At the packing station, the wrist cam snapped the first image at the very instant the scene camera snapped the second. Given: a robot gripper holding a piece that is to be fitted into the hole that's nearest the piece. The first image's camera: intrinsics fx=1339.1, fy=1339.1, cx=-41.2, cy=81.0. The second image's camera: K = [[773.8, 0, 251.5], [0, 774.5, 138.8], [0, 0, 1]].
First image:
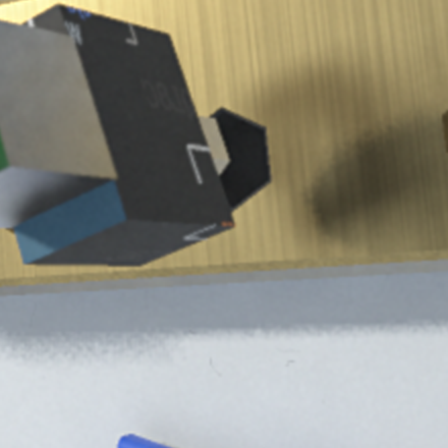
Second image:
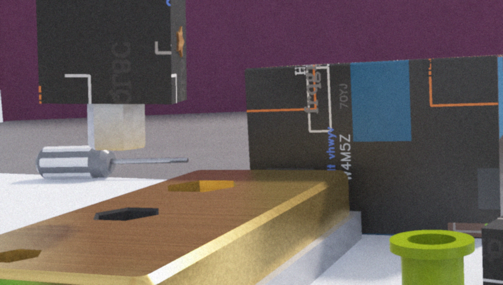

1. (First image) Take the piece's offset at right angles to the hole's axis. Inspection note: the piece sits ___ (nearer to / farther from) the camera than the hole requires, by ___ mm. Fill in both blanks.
Nearer to, 2.6 mm
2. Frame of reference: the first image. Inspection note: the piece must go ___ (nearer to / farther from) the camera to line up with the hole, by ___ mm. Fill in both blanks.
Farther from, 2.6 mm
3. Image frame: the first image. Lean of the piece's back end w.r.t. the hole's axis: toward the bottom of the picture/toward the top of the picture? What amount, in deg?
Up, 3°
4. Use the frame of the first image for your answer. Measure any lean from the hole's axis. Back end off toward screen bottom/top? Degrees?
Toward screen top, 3°
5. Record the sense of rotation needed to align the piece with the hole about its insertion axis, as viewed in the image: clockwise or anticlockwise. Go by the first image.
clockwise
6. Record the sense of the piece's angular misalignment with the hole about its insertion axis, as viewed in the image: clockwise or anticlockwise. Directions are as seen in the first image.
anticlockwise
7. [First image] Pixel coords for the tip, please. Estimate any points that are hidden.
(191, 154)
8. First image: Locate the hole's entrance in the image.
(226, 159)
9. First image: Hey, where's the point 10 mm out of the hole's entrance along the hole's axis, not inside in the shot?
(198, 158)
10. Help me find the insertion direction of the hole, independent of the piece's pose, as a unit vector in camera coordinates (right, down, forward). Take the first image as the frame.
[0.62, 0.06, 0.78]
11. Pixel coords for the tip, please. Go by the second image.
(116, 147)
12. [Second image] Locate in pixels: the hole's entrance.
(126, 213)
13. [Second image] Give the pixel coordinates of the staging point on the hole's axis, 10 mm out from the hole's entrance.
(123, 175)
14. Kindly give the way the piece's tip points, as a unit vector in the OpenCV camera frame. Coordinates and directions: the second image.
[0.00, 0.99, 0.11]
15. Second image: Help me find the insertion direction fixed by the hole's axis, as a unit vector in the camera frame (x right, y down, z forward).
[0.05, 0.99, 0.10]
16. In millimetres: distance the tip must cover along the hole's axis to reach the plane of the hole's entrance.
17.5 mm
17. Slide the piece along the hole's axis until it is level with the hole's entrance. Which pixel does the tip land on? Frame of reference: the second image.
(121, 215)
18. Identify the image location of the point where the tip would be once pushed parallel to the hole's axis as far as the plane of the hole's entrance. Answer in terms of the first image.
(240, 156)
